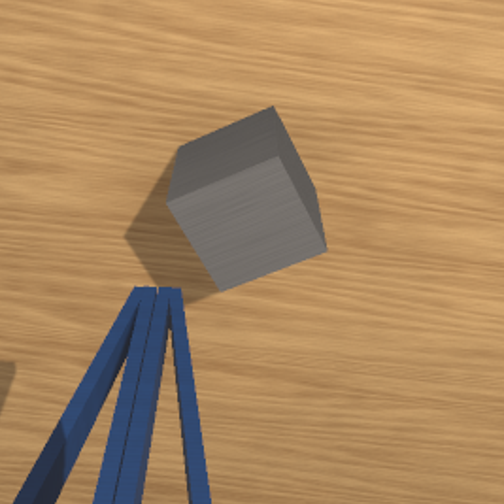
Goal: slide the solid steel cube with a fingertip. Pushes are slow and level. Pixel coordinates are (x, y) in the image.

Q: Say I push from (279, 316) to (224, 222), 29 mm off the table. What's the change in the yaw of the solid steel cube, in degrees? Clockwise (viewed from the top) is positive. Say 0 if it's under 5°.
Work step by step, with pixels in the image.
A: In the image, it goes mostly up.
The center of mass is at (248, 195). Projected to the push's height, it's at (248, 214).
The push's line passes left of the center of mass.
Pushing up, left of the center of mass, turns it clockwise.
Answer: 33
